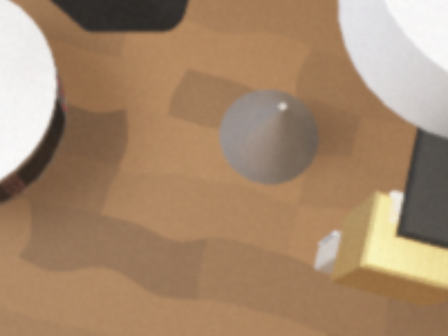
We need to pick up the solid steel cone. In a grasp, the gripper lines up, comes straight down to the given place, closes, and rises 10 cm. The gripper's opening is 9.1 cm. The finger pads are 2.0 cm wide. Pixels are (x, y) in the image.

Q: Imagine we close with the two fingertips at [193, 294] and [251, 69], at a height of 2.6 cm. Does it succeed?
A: No.
